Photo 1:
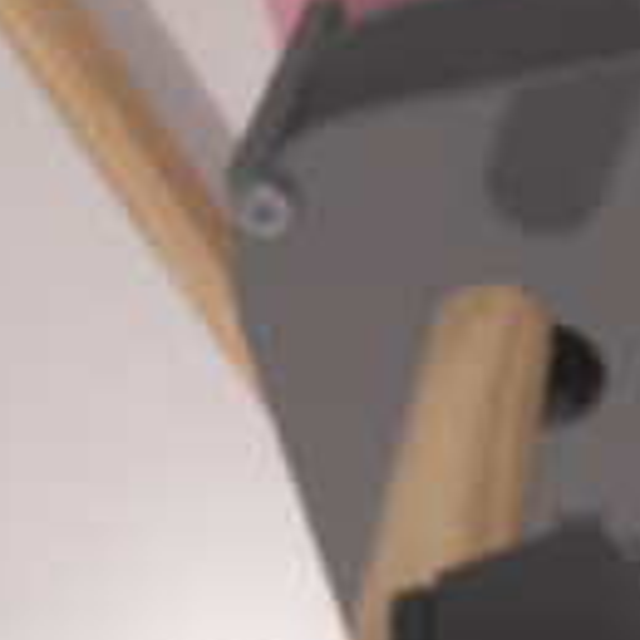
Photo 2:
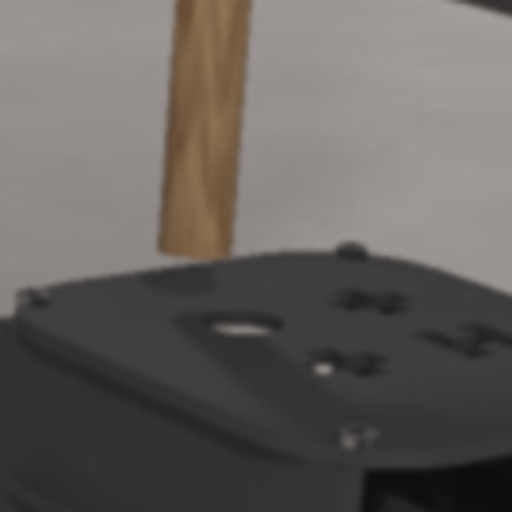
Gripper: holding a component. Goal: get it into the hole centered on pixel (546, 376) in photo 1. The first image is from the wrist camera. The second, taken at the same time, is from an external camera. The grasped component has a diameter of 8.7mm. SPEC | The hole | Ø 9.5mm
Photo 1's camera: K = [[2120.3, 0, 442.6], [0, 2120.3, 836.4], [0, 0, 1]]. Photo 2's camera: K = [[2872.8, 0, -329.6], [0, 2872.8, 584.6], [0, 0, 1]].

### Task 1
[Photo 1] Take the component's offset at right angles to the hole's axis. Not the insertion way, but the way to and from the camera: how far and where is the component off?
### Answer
6 mm too close to the camera

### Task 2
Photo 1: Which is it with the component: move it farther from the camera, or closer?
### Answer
Move it farther from the camera, 6 mm.

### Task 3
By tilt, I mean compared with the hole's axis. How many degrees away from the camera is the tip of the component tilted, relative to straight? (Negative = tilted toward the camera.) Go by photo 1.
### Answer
4°

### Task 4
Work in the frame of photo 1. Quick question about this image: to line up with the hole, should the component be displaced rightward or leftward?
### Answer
It should be displaced rightward.

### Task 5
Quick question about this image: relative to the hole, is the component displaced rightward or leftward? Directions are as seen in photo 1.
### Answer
It's displaced leftward.

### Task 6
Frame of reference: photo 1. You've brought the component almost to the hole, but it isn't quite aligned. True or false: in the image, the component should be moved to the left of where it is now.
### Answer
False
